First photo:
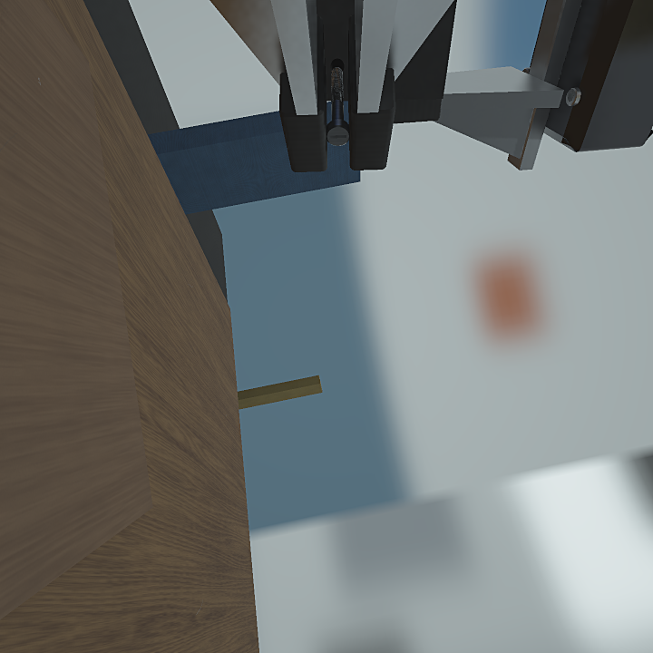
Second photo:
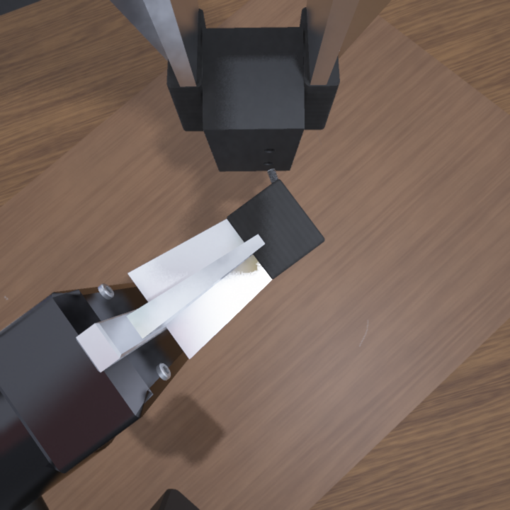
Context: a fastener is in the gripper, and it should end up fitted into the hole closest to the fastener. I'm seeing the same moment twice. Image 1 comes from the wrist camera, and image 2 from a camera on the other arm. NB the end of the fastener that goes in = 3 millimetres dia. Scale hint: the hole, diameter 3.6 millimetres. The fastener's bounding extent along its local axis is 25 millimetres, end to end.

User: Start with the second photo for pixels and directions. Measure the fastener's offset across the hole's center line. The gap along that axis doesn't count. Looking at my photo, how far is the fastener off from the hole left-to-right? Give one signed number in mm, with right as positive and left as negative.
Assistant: +1 mm
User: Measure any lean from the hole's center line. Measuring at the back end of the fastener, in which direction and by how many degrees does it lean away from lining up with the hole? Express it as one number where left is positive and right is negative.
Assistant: -19.6°
